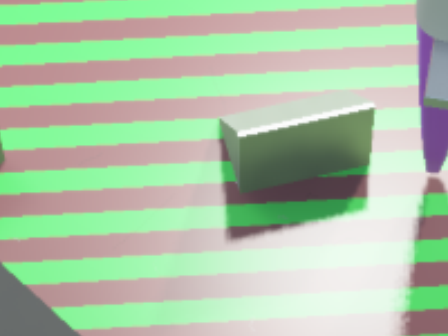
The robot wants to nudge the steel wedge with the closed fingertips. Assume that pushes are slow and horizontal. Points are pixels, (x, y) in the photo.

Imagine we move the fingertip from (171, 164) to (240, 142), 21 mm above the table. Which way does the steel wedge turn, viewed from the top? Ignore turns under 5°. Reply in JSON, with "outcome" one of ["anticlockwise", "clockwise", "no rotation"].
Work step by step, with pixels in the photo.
In the photo, it goes mostly right.
The center of mass is at (297, 133). Projected to the push's height, it's at (298, 124).
The push's line passes through the center of mass.
Pushing right, through the center of mass, slides it with almost no turn.
Answer: {"outcome": "no rotation"}
